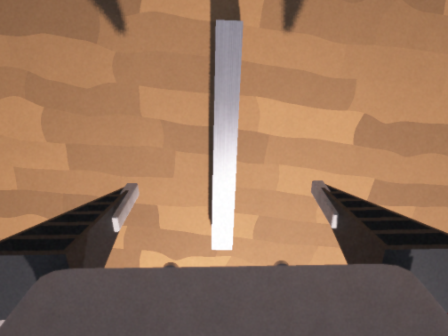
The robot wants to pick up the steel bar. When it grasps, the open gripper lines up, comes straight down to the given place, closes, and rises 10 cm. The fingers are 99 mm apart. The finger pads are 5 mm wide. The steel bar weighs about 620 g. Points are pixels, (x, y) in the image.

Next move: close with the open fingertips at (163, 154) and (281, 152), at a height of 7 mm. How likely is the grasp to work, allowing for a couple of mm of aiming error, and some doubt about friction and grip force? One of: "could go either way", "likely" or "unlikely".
likely
